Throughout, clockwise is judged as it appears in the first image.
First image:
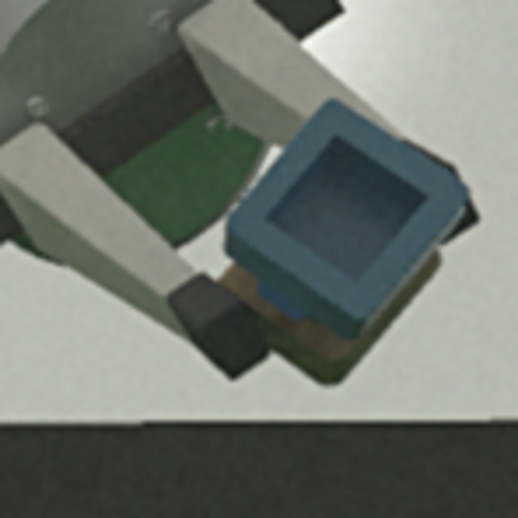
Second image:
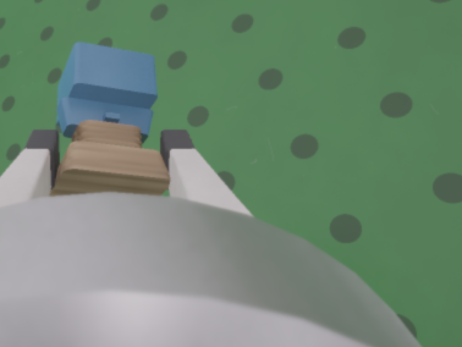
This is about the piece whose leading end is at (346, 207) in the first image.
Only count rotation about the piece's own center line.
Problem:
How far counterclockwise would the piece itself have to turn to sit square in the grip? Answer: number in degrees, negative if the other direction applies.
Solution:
-17

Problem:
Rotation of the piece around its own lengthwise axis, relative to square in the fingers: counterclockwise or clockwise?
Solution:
Counterclockwise
